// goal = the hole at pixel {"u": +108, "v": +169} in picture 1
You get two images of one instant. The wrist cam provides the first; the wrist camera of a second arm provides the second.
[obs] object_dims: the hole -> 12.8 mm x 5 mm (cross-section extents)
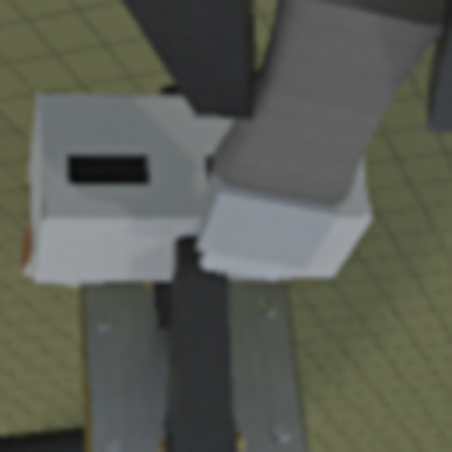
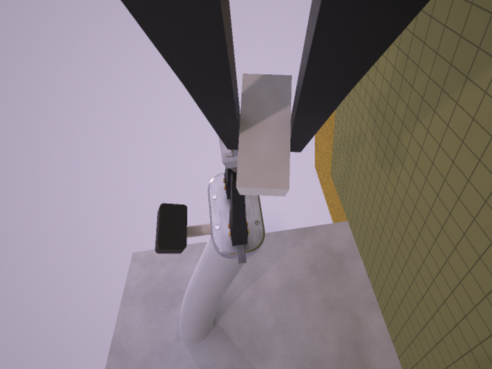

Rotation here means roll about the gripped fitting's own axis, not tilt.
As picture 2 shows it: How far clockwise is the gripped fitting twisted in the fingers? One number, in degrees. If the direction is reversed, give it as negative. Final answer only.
0.1
